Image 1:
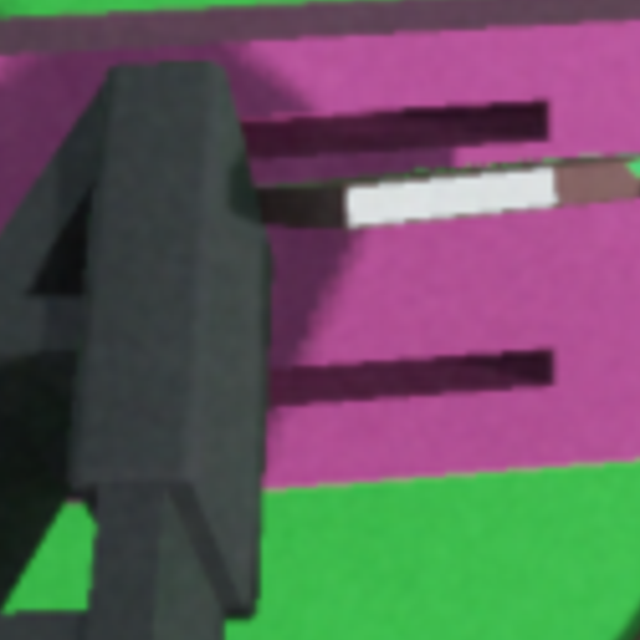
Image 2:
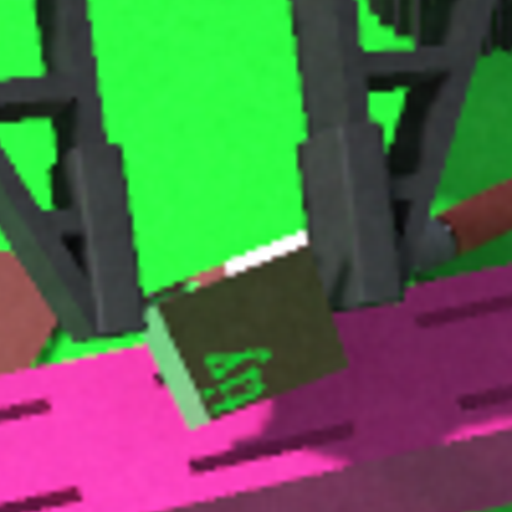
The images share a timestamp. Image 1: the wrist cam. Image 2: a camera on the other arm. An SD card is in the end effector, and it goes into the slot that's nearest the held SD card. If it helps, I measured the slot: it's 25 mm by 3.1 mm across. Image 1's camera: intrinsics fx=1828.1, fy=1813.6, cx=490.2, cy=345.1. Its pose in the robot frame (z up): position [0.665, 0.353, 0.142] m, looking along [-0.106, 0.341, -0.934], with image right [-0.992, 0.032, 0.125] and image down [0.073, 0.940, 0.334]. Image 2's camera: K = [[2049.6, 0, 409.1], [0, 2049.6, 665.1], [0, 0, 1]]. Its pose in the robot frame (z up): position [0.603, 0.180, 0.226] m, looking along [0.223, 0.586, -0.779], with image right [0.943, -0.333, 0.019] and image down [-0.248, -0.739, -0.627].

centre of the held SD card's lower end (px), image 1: (384, 189)
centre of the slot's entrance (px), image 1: (373, 131)
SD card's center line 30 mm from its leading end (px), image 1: (562, 184)
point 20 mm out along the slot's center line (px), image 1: (394, 205)
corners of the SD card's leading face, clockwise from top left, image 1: (203, 191), (551, 157), (554, 188), (206, 223)
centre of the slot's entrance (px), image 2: (274, 447)
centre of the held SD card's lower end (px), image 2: (267, 393)
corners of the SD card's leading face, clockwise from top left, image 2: (185, 418), (344, 355), (349, 367), (190, 431)
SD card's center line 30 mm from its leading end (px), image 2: (221, 280)
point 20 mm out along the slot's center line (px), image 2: (269, 343)
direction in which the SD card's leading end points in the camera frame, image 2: [0.13, 0.35, 0.93]
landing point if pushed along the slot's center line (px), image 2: (269, 439)
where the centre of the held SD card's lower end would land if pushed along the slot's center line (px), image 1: (375, 157)
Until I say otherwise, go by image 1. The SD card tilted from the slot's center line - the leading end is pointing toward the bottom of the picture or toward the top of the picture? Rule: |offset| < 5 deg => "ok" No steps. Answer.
down
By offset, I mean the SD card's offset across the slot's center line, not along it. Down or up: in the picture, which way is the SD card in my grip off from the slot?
down
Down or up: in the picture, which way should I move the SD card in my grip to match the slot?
up
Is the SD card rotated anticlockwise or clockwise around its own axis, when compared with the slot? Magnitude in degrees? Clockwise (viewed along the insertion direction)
0 deg
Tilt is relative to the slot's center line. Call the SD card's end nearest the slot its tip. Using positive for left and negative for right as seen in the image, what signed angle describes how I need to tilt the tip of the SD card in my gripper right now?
-14°
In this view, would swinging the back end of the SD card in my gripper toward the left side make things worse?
No
